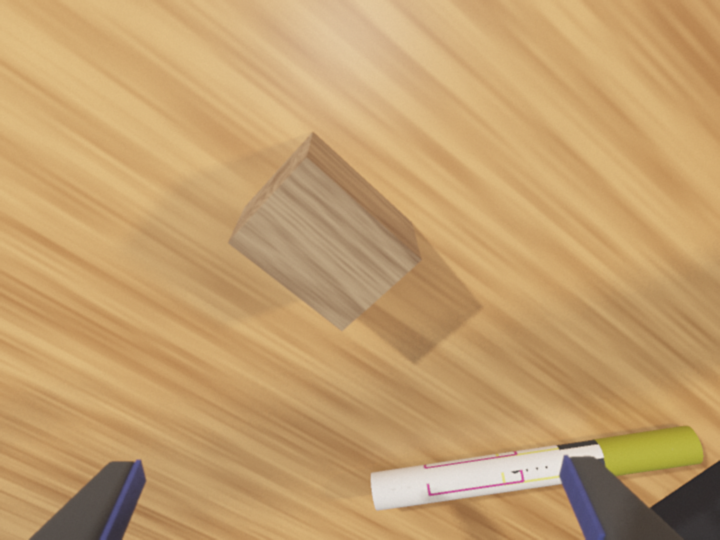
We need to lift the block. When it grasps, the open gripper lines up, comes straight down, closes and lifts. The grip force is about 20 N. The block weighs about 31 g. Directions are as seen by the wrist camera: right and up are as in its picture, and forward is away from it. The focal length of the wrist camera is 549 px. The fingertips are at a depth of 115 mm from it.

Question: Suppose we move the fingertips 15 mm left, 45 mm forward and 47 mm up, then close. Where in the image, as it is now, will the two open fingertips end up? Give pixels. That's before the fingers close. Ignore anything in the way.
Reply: [151, 249] and [451, 248]

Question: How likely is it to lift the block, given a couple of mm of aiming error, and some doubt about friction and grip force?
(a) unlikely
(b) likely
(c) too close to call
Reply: a

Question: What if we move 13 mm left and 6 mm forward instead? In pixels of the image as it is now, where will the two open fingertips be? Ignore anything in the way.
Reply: [93, 459] and [489, 455]

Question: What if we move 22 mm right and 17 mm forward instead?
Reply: [264, 444] and [626, 440]
